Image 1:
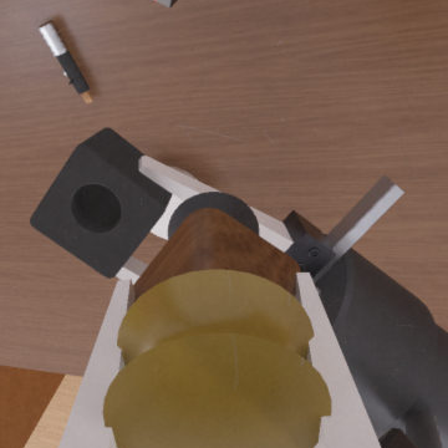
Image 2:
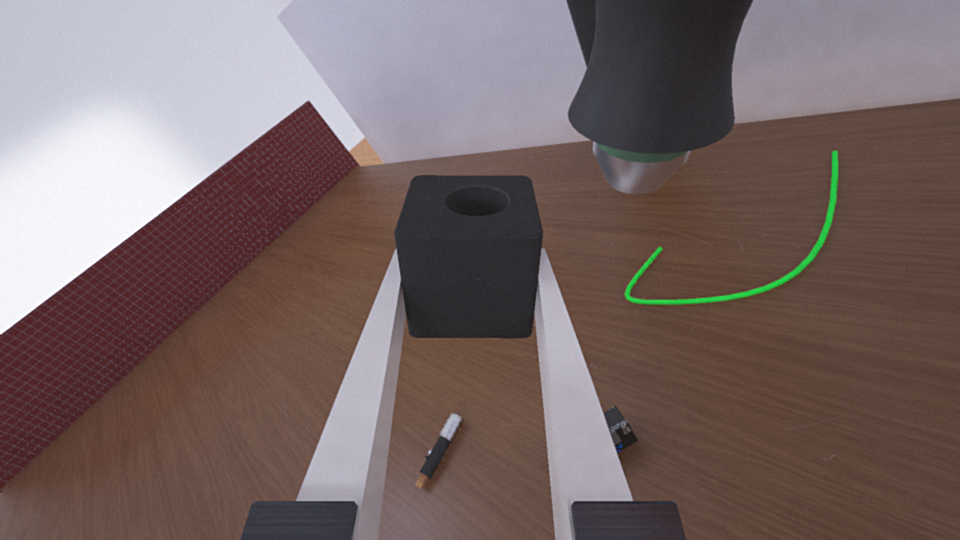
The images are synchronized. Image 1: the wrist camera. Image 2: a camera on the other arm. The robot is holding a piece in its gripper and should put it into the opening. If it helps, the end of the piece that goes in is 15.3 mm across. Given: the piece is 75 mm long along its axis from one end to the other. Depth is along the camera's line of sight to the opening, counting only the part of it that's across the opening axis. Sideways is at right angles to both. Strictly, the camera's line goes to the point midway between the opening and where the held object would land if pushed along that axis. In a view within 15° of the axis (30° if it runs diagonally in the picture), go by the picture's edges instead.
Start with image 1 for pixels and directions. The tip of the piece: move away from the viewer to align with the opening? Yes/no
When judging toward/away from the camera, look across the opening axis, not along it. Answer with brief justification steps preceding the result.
Image 1: tip at [213, 212], opening at [95, 209]
Image 2: tip at [633, 178], opening at [476, 199]
Let g be the gap along the axis, d the offset away from image 1's camera, and s the offset to the right in image 1
s ≈ 31.0 mm
In image 1 it looks -20.8 mm out along the axis: 0.39 g + 0.89 d - 0.21 s = -20.8
In image 2 it looks 3.6 mm out along the axis: 0.89 g - 0.06 d - 0.46 s = 3.6
Solving: g = 18.4 mm, d = -24.1 mm
So: Yes
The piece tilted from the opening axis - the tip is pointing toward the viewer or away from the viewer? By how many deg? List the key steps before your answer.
Tip at [213, 212]
50 mm back along its center line: [215, 325]
If it were straight, that would be at [199, 289]
The difference has a component of 26.0 px away from the viewer
At about 4.44 px/mm, that's 26.0 / 4.44 = 5.9 mm
Its back end leans asin(5.9 / 50) = 7° that way, so its tip points toward the viewer
So: Toward, 7 degrees
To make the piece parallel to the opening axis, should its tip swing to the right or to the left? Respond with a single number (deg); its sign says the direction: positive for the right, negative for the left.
+8
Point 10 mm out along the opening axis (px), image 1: [87, 219]
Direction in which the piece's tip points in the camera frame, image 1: [-0.04, -0.61, 0.79]
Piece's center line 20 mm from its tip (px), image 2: [658, 59]
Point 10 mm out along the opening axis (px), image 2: [476, 162]
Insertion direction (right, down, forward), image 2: [0.00, 0.80, 0.60]
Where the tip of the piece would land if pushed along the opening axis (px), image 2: [613, 261]
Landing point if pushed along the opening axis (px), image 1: [216, 195]
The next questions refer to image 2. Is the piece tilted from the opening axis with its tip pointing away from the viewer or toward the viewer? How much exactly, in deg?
Away, 10 degrees
